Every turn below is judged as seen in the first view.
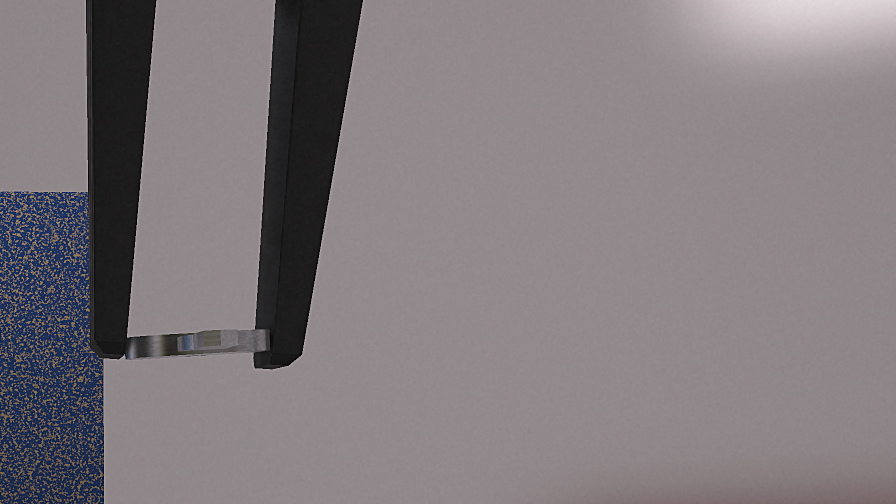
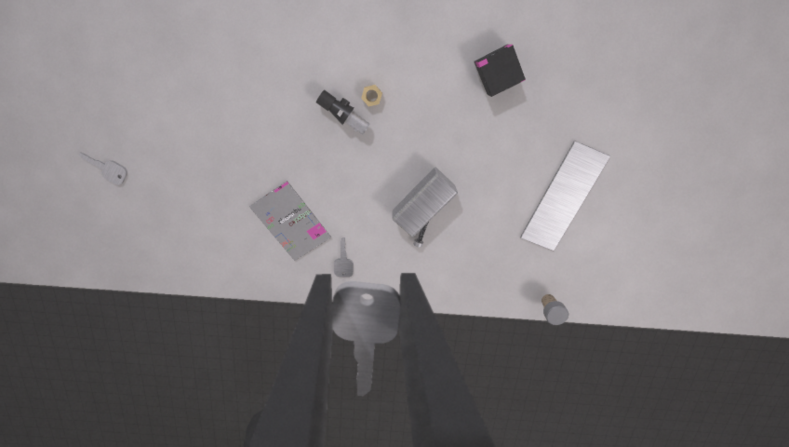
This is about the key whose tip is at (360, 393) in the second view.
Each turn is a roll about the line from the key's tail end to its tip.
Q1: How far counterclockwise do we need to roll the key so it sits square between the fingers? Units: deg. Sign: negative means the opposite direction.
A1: -7
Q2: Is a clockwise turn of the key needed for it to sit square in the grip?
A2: Yes
